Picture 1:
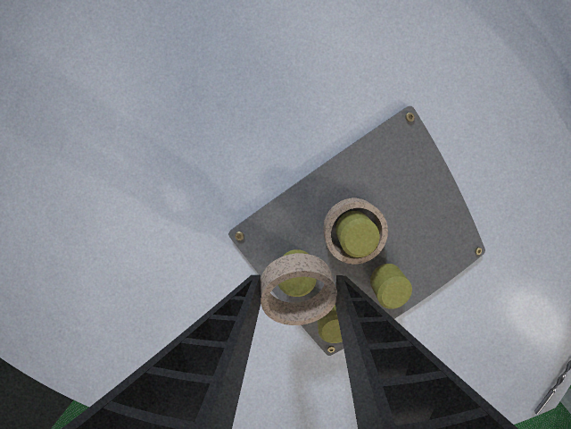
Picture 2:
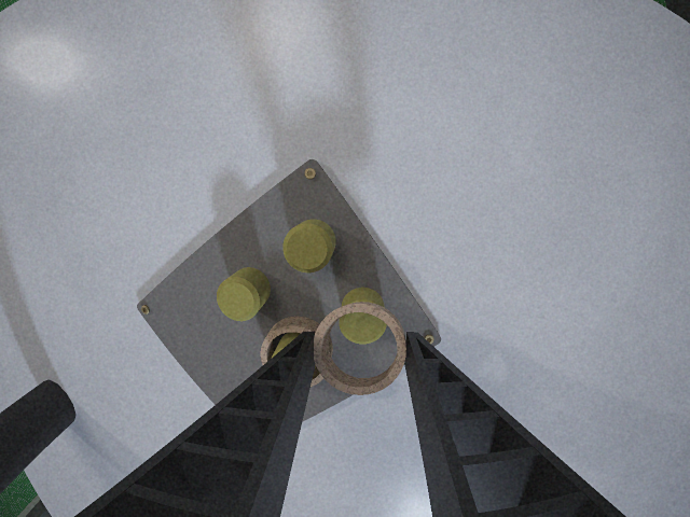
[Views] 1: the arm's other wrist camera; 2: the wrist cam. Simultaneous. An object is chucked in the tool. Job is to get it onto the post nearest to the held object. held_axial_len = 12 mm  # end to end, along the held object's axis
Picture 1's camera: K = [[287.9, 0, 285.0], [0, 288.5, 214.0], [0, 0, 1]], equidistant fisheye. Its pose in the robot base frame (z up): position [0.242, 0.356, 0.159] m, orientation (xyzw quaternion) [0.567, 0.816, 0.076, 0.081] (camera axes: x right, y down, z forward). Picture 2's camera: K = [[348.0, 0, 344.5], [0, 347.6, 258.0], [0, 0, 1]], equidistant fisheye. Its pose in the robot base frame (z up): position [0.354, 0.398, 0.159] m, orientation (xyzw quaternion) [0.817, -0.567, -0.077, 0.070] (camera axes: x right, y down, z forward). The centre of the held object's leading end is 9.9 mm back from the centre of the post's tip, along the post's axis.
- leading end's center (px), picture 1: (296, 282)
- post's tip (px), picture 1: (296, 281)
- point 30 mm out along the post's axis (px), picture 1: (295, 312)
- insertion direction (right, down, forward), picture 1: [0.05, -0.22, 0.98]
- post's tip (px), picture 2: (362, 324)
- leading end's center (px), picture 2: (362, 344)
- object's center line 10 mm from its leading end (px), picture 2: (359, 349)
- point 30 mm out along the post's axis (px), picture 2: (362, 358)
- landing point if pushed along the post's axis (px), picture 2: (362, 334)
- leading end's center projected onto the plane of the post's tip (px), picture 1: (296, 273)
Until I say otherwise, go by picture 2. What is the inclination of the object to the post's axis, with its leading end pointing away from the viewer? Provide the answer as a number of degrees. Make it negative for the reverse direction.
16
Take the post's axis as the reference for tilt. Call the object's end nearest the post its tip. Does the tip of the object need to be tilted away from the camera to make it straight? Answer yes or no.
no
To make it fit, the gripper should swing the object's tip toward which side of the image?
Left
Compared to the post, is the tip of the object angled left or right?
Right.
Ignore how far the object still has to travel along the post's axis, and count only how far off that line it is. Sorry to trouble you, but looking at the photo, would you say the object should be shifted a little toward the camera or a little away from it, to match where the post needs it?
toward
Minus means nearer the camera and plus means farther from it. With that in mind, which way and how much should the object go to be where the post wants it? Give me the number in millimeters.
-4.5 mm
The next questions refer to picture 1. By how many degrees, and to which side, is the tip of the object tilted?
7° to the left
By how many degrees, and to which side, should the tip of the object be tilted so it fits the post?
7° to the right
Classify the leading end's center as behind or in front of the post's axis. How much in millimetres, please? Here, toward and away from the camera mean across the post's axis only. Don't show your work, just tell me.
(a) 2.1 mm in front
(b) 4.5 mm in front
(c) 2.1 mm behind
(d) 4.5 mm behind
b
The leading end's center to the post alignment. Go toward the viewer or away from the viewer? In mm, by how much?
away, 4.5 mm
